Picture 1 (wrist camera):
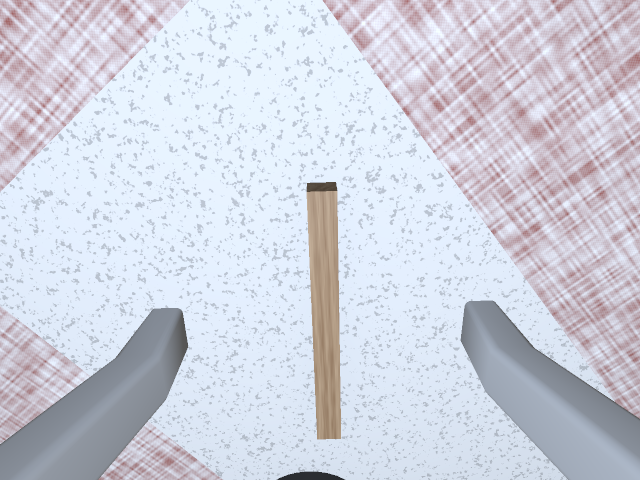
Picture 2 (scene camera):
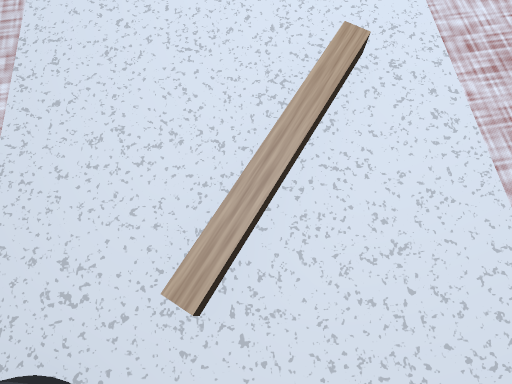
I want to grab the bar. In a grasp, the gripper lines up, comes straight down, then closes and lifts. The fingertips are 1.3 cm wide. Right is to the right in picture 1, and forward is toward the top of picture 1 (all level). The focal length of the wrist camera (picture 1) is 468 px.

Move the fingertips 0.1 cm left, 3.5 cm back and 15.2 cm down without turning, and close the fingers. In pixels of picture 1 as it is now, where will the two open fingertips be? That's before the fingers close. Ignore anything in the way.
[257, 230] and [378, 227]

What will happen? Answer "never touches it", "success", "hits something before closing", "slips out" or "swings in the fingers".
success

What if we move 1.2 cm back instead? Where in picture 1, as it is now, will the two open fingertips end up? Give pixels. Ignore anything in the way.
[190, 367] and [457, 361]

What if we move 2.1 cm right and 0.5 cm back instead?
[268, 344] and [540, 338]

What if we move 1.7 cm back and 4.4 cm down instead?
[222, 298] and [421, 293]

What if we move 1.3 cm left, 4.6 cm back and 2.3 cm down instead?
[180, 405] and [388, 400]

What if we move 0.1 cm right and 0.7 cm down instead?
[195, 313] and [457, 307]

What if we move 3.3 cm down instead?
[211, 270] and [432, 265]

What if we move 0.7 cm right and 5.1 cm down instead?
[242, 247] and [441, 242]
